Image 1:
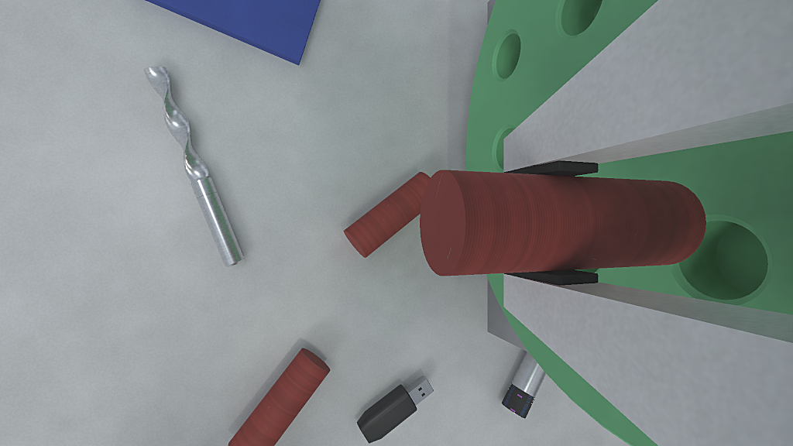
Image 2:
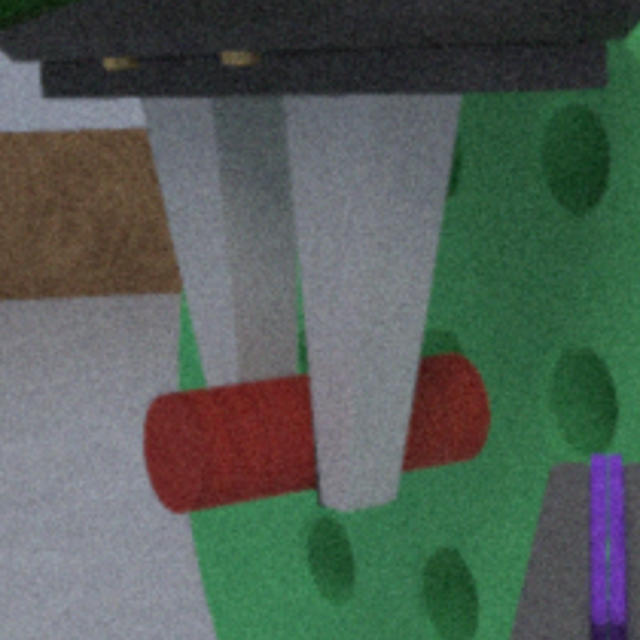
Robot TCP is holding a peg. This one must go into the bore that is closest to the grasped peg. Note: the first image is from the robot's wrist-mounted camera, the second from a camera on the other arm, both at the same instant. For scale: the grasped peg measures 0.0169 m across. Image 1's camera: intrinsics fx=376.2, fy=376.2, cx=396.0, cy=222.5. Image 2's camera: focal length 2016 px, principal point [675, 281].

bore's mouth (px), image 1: [714, 260]
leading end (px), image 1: [660, 223]
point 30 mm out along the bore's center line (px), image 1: [609, 264]
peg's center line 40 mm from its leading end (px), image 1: [487, 223]
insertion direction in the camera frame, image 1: [0.95, 0.00, 0.32]
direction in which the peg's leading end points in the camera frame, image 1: [0.95, 0.00, 0.32]
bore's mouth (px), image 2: [577, 402]
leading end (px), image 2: [457, 407]
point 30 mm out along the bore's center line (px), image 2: [420, 429]
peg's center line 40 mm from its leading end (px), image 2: [228, 444]
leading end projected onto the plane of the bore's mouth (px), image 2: [545, 392]
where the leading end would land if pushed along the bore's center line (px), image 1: [718, 223]
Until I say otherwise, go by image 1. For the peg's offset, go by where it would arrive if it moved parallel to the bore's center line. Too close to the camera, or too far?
Too close.
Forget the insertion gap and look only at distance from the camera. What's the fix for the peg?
Move it away from the camera.
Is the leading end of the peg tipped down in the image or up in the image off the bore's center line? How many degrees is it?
0°
